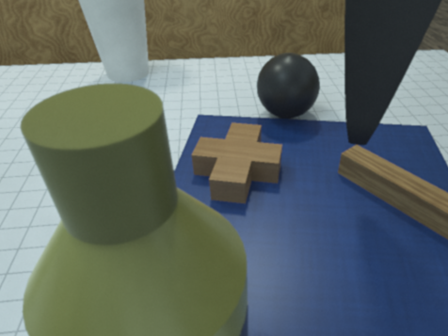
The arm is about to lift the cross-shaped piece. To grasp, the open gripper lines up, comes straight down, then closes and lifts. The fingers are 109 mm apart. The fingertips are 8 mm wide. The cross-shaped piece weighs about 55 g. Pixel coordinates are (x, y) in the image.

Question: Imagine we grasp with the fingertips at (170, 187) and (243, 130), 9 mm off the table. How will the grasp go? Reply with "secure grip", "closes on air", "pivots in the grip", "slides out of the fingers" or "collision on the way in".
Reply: secure grip
